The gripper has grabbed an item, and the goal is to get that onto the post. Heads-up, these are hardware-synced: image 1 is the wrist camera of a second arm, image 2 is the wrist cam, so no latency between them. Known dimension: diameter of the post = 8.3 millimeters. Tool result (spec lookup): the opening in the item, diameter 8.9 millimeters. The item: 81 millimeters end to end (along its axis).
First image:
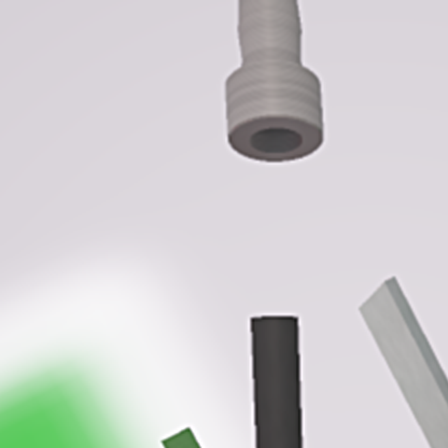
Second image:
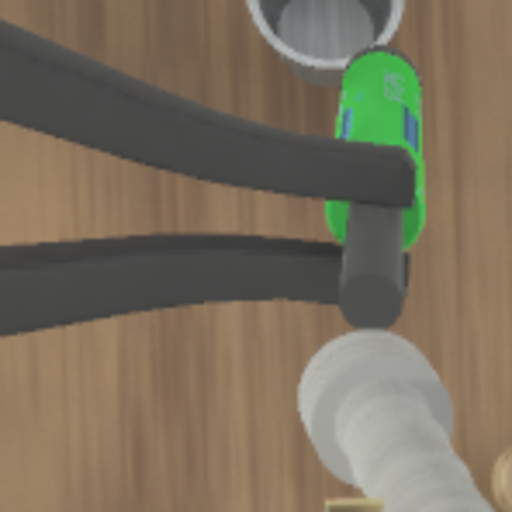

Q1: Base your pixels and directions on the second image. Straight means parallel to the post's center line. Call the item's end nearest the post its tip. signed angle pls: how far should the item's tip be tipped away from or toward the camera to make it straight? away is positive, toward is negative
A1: -1.7°
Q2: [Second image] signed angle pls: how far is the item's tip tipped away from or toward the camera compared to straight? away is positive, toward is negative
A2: +1.7°
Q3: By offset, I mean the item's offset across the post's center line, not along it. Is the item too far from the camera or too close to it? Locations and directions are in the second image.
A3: Too far from the camera, by 1.4 mm.
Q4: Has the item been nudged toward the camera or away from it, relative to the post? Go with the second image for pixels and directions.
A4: Away from it
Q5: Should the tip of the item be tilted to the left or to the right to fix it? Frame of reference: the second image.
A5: The tip should be tilted to the right.
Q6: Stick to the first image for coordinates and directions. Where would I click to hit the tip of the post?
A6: [274, 317]
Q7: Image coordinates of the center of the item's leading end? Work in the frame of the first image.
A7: [276, 140]
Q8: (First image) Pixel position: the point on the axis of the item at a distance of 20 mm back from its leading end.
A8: [269, 27]
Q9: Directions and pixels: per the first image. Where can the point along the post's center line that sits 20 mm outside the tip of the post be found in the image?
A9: [270, 196]
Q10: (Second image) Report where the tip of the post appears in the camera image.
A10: [370, 302]
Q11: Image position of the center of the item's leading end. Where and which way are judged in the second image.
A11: [367, 395]
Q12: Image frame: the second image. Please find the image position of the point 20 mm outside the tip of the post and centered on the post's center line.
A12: [368, 356]
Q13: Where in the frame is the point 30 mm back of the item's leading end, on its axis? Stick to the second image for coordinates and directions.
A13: [423, 498]
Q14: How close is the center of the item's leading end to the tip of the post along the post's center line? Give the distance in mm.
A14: 29.0 mm
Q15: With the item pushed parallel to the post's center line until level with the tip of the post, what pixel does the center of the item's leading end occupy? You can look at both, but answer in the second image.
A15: [371, 312]
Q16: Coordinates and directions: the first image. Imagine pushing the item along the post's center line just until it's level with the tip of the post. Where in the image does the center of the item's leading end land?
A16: [282, 317]
